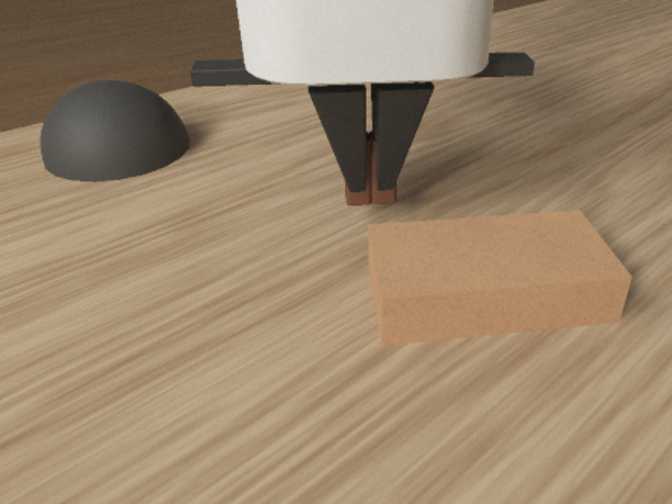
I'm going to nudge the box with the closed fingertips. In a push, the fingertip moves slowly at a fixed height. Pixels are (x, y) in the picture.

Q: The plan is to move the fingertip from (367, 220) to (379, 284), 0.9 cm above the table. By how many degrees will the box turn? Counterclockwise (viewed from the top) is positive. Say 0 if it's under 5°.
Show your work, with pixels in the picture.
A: In the picture, it goes mostly down.
The center of mass is at (489, 272).
The push's line passes left of the center of mass.
Pushing down, left of the center of mass, turns it counterclockwise.
Answer: 30
